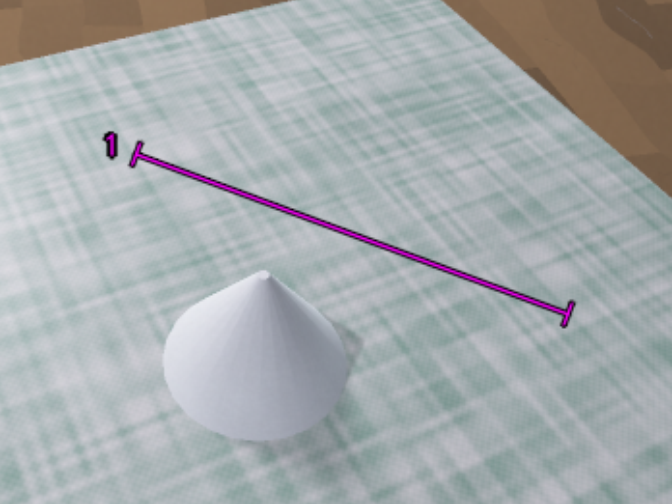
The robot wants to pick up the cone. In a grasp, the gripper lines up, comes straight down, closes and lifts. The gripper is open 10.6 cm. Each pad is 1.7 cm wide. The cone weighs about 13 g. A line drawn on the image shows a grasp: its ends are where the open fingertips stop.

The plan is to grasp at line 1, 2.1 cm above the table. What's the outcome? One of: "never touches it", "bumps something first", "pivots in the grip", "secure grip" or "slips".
never touches it
